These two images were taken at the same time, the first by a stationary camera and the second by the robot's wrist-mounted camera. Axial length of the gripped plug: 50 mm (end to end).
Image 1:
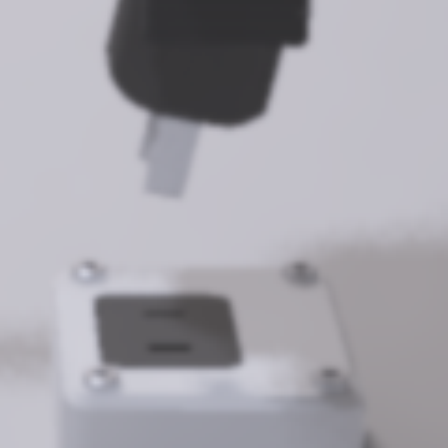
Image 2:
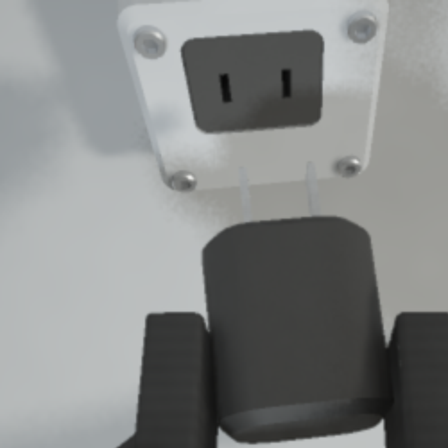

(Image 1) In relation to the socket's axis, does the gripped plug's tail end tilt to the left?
no

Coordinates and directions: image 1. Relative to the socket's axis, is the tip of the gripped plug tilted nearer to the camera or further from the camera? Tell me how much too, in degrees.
0°

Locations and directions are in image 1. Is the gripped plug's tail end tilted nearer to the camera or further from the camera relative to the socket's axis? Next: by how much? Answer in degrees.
0°

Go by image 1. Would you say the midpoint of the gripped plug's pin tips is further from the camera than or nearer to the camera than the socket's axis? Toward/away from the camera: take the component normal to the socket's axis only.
further

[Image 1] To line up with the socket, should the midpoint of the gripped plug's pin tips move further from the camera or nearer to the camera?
nearer
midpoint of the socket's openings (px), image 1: (166, 330)
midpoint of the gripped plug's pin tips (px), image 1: (159, 178)
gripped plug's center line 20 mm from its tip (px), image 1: (189, 61)
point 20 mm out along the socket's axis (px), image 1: (171, 214)
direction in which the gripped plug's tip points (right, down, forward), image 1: [-0.23, 0.91, 0.35]
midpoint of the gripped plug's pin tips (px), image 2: (276, 173)
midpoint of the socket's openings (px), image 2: (256, 86)
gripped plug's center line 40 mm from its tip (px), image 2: (301, 376)
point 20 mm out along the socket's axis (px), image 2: (266, 160)
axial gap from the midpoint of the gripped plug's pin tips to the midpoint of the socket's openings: 25.4 mm
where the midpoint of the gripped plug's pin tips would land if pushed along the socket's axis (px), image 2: (262, 77)
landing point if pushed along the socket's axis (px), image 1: (153, 326)
